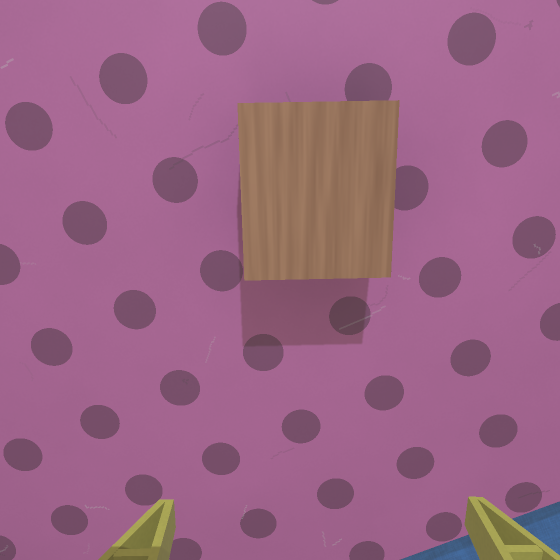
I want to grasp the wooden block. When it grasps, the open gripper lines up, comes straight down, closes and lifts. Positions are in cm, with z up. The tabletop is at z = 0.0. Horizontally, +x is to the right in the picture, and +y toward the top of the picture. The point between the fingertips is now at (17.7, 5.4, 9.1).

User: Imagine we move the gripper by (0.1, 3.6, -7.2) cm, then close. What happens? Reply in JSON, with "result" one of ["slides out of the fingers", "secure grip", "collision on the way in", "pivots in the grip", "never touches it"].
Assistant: {"result": "secure grip"}

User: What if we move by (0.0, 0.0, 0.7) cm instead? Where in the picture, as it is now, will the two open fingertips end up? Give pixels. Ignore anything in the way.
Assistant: (168, 539) and (478, 536)

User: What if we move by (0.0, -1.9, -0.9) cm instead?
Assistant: (186, 553) and (443, 550)

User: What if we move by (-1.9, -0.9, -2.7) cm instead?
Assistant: (124, 467) and (354, 465)

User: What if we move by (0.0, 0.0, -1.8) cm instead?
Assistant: (188, 458) and (439, 457)
